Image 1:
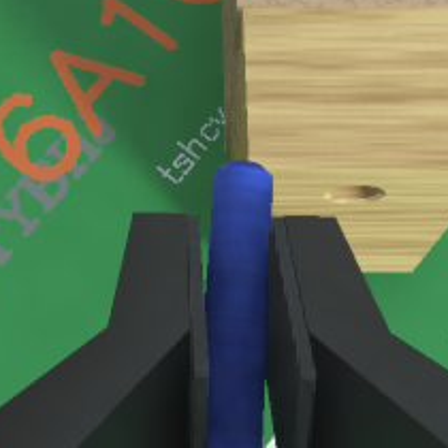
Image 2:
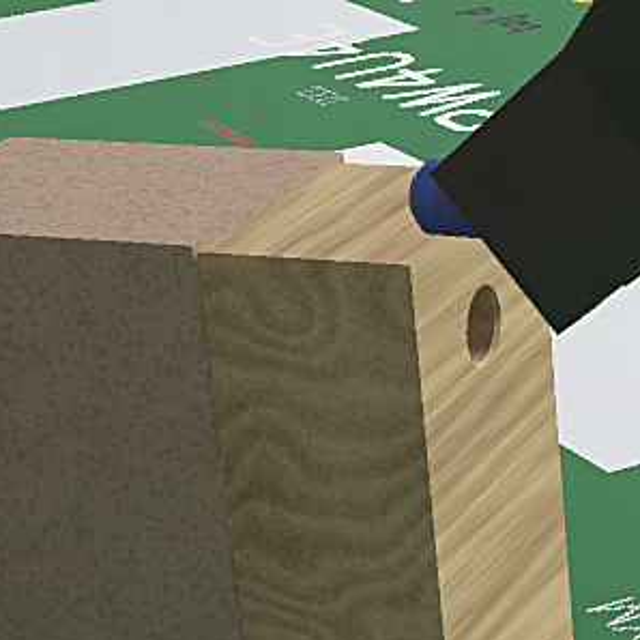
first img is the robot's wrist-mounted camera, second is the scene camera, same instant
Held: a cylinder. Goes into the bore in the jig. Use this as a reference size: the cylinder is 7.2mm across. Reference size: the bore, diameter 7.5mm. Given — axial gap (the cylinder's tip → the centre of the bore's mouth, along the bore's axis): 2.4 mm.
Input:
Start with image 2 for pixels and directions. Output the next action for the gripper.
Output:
Tilt the cylinder's rear end 5° further from the camera, pivoting on its leading end. Move the cylinder 12.4 mm toward the bottom of the picture and 21.6 mm further from the camera. Then push it straight in.
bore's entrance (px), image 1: (354, 194)
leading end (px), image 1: (244, 166)
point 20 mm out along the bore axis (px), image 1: (369, 347)
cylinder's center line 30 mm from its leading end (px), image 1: (228, 439)
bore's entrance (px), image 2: (484, 326)
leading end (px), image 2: (421, 195)
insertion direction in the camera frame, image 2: [-0.91, -0.10, 0.39]
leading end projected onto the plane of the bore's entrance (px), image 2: (398, 193)
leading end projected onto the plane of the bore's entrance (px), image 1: (243, 147)
